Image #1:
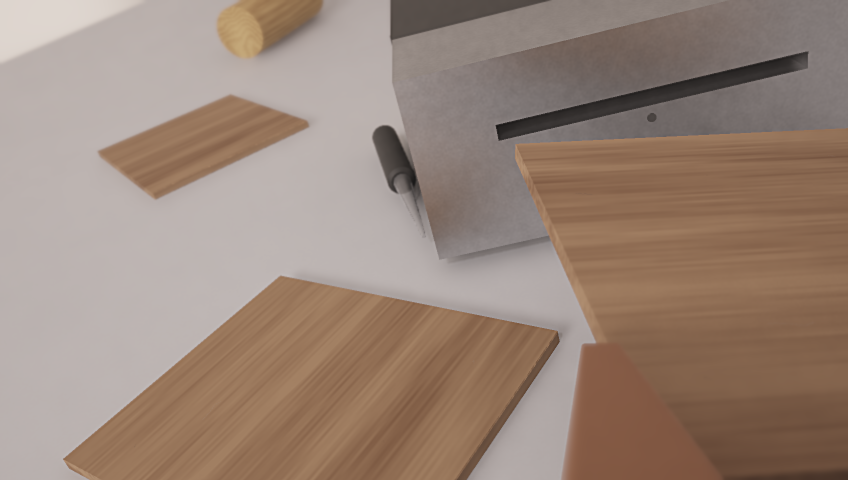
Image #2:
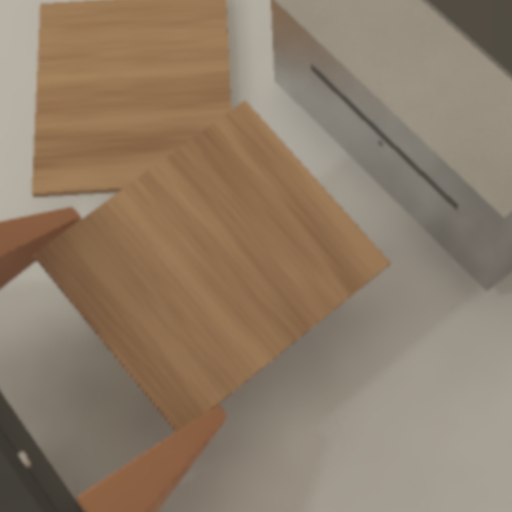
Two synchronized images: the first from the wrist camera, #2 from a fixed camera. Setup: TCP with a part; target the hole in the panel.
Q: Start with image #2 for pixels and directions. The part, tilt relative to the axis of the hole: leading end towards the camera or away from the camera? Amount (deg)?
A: 0 degrees

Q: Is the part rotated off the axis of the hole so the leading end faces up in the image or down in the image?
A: up

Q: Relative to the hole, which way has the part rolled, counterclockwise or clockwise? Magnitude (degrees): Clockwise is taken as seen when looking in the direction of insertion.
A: clockwise, 12 degrees

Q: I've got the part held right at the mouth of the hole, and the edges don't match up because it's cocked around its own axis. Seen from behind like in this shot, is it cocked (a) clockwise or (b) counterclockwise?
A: a
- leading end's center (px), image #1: (691, 142)
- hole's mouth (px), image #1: (649, 97)
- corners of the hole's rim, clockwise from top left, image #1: (495, 125), (808, 50), (807, 68), (498, 140)
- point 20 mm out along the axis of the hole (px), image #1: (680, 131)
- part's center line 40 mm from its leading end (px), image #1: (801, 251)
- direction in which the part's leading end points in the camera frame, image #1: [-0.07, -0.49, 0.87]
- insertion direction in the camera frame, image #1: [-0.03, -0.49, 0.87]
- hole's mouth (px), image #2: (381, 134)
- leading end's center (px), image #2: (316, 181)
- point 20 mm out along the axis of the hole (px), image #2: (331, 170)
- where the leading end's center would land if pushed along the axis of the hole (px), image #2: (381, 134)
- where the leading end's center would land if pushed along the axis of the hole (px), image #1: (650, 96)
